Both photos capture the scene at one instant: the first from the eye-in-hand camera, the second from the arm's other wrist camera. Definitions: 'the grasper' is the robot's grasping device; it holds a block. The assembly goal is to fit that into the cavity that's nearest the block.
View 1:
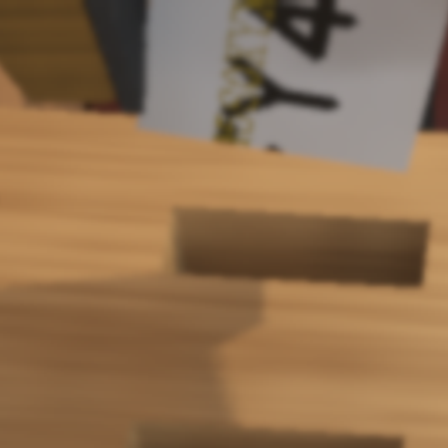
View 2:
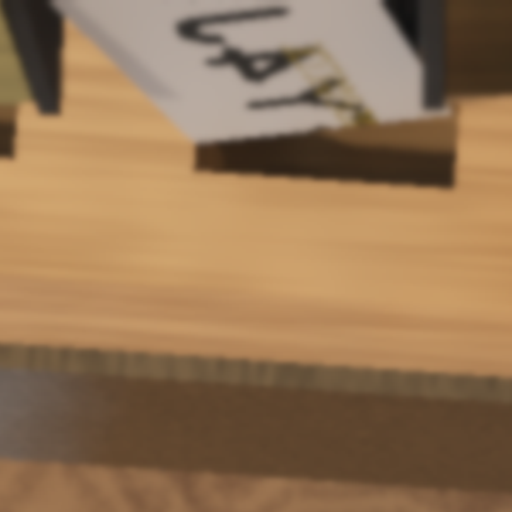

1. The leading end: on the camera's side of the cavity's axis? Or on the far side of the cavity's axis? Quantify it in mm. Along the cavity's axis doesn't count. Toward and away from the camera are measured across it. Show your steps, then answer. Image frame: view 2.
View 2: leading end at [324, 93], cavity at [326, 137]
View 1: leading end at [273, 129], cavity at [296, 246]
Let g be the gap along the axis, d the offset away from view 2's camera, and s the offset to the right in view 2
s ≈ 0.4 mm
In view 2 it looks 2.6 mm out along the axis: 0.35 g + 0.94 d = 2.6
In view 1 it looks 7.3 mm out along the axis: 0.67 g - 0.74 d - 0.01 s = 7.3
Solving: g = 9.9 mm, d = -0.9 mm
Answer: Camera's side, 0.9 mm

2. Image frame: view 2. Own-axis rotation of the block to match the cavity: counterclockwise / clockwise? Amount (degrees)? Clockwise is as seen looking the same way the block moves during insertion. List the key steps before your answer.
Across its leading end, its midline runs from [209, 106] to [443, 80]
Matched to the cavity, that would run from [209, 96] to [442, 90]
So it's rolled about 5° counterclockwise
Answer: Clockwise, 5°

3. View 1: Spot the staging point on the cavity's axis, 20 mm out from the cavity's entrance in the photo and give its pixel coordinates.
[263, 12]

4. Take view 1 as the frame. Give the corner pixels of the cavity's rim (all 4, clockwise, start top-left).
[172, 205], [430, 221], [422, 288], [159, 273]

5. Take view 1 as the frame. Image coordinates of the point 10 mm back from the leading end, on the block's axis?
[295, 8]

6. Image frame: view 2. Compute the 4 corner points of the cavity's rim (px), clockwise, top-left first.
[199, 85], [460, 103], [454, 189], [193, 171]

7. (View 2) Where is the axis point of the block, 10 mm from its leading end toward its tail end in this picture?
[272, 28]

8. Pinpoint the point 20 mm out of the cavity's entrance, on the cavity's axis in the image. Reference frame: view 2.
[304, 12]

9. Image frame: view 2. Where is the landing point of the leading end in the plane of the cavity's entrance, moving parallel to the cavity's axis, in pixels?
[334, 149]

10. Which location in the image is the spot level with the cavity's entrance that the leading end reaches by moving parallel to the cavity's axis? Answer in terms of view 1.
[289, 237]

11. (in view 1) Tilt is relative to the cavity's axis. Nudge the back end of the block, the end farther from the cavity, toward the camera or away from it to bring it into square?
Away from it

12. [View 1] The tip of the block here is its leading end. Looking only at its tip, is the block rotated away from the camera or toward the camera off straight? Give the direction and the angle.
Away from the camera, 3°

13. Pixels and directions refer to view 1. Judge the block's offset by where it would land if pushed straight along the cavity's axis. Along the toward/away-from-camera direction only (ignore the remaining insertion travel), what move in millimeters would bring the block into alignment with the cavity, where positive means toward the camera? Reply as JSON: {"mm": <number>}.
{"mm": 0.9}

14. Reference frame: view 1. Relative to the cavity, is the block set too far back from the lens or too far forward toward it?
Too far back from the lens, 0.9 mm.
